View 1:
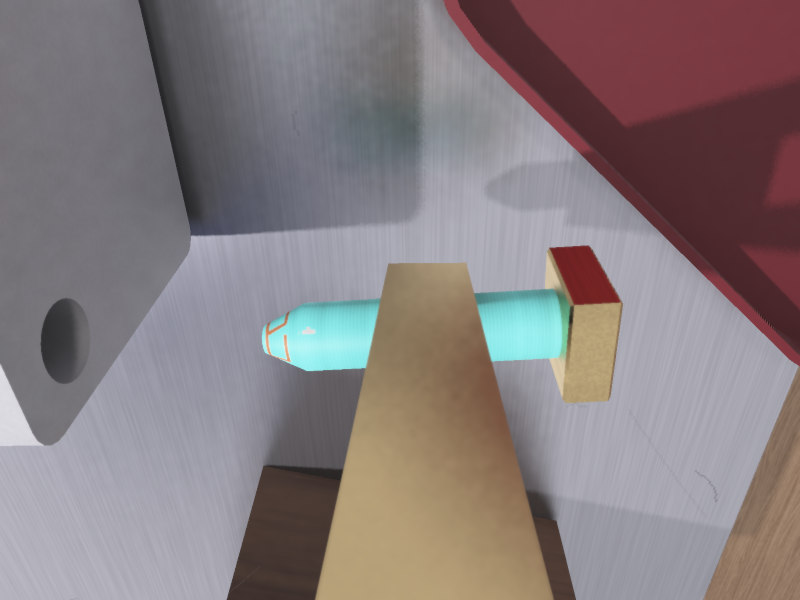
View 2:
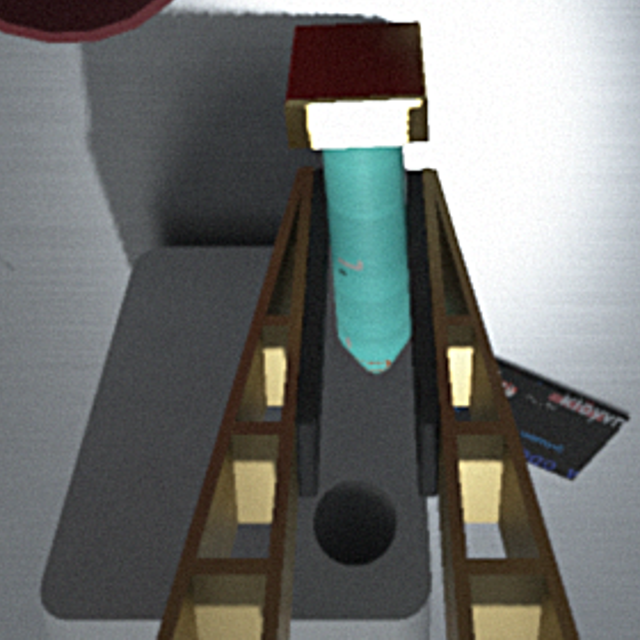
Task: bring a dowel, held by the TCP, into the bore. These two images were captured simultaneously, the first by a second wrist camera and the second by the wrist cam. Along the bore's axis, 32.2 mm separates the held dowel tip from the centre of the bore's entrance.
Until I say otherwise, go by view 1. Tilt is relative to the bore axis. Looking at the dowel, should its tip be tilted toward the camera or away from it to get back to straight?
toward
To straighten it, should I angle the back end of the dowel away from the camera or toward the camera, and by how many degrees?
Away from the camera, 1.8 degrees
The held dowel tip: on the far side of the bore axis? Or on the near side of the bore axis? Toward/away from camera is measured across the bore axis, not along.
Far side
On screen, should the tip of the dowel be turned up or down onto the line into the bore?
up
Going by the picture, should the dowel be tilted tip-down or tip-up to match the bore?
tip-up
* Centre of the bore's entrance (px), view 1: (67, 340)
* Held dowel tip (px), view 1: (266, 339)
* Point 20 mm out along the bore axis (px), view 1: (185, 339)
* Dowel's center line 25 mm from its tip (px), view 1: (406, 331)
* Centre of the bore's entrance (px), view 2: (355, 521)
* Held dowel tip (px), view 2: (376, 358)
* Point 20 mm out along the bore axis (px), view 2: (354, 439)
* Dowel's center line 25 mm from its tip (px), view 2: (369, 240)
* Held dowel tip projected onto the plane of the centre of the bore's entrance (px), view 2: (376, 492)
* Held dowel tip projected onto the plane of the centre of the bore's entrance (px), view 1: (87, 341)
